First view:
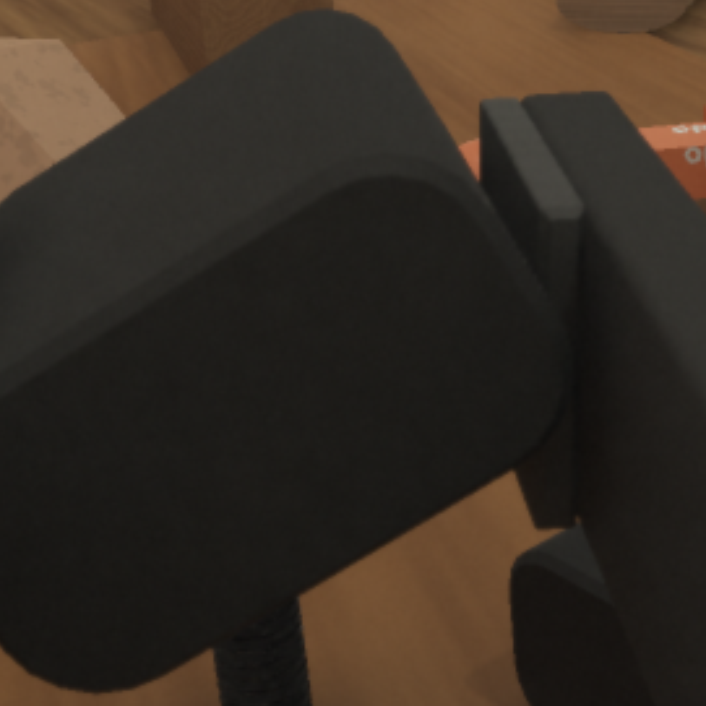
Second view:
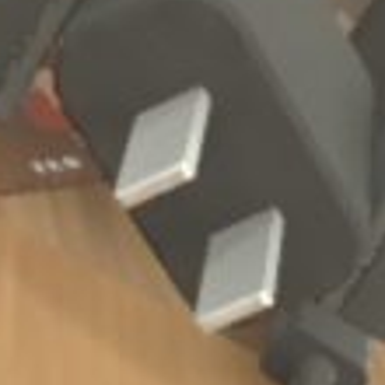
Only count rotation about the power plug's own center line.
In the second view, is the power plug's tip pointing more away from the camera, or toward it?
Toward
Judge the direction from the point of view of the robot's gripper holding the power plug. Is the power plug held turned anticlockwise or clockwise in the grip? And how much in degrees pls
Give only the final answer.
30.2° anticlockwise
